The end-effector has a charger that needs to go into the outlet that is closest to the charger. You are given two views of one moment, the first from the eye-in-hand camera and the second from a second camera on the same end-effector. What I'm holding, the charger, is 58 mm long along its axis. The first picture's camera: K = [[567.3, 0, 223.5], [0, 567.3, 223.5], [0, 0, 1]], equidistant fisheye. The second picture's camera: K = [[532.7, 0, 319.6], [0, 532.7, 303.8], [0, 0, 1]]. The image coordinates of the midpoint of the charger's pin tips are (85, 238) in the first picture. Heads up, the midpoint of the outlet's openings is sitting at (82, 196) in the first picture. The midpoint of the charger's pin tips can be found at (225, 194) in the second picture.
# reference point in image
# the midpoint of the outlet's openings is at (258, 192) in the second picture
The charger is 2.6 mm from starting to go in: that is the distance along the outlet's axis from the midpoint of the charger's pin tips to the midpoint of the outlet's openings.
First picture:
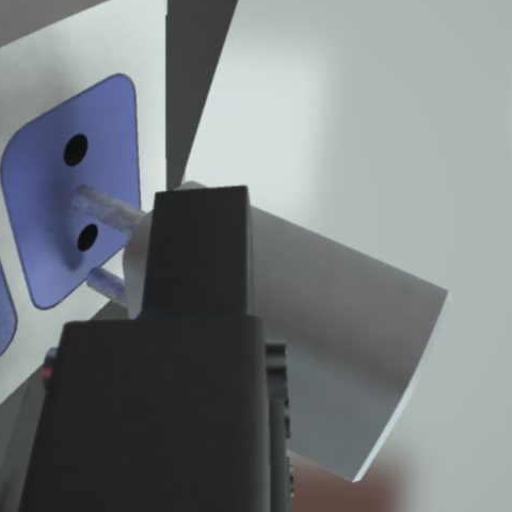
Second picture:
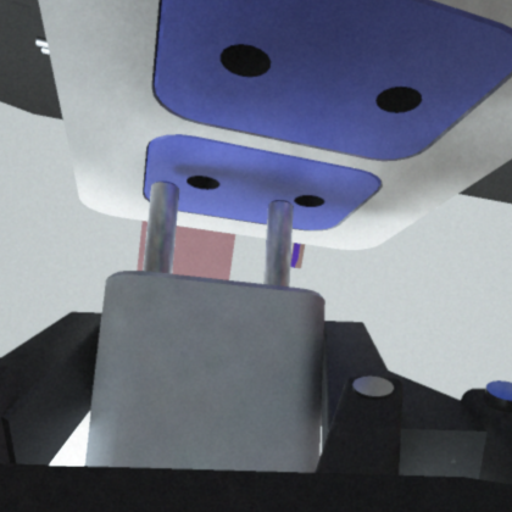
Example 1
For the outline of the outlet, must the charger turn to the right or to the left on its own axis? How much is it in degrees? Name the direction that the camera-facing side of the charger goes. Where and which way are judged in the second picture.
Right, 1 degree

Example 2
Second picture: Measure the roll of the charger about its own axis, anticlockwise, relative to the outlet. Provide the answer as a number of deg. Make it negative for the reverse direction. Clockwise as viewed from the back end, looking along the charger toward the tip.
1

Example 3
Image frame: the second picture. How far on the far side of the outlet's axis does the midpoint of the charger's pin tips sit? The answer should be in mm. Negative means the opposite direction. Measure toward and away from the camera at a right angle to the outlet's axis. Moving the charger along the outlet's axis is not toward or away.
-3.8

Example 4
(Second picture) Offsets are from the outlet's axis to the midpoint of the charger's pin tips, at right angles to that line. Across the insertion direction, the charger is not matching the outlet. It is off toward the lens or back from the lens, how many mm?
Toward the lens, 3.8 mm.

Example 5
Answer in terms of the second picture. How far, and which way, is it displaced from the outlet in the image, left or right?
5.5 mm left

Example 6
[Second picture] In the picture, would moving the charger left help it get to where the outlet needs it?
No

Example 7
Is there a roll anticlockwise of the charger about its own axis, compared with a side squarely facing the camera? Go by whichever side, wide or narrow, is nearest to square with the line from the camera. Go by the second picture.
No

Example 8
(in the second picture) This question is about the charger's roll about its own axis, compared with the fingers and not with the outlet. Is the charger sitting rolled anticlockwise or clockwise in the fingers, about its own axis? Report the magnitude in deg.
Clockwise, 17 degrees

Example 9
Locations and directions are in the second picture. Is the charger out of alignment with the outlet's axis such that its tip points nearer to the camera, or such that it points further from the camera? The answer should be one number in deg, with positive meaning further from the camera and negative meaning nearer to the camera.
-1

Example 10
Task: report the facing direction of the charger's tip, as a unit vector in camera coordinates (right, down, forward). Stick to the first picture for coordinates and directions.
[-0.85, -0.38, 0.37]

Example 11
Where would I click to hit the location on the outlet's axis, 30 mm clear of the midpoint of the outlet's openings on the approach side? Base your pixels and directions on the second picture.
(247, 363)

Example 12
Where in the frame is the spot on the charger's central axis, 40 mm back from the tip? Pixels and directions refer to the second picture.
(206, 443)

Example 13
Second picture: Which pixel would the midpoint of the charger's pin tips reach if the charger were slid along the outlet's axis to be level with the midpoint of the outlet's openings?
(226, 179)

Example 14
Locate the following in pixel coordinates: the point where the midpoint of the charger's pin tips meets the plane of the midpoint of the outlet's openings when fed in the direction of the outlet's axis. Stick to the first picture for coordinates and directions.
(74, 231)

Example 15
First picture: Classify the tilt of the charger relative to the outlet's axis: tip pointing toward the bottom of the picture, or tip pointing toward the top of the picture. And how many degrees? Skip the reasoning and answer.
Down, 1 degree
